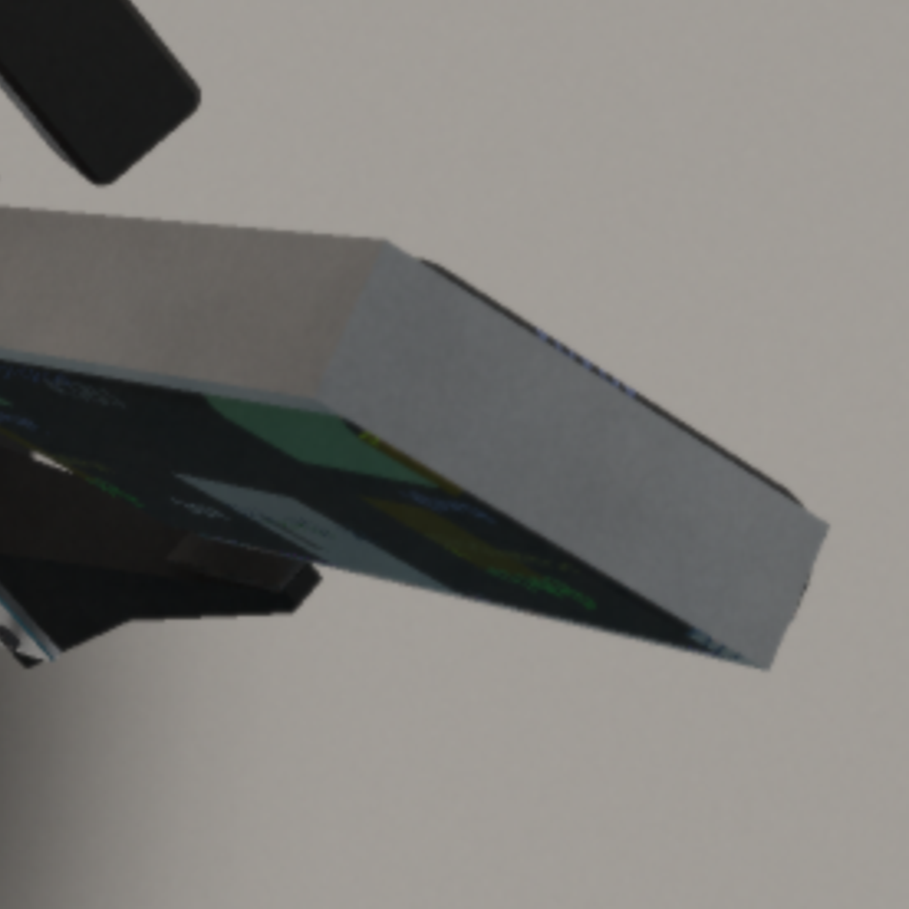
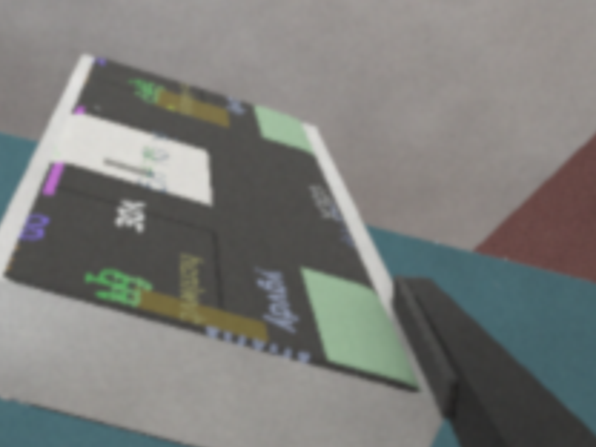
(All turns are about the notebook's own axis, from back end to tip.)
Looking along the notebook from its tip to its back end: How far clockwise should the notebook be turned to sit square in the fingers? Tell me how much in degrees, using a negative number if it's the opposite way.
19
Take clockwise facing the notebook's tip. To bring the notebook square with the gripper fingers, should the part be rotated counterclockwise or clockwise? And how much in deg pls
clockwise, 19°
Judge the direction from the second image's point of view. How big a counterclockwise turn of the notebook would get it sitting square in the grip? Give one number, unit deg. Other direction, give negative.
19
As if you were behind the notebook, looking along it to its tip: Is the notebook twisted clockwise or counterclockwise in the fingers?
clockwise
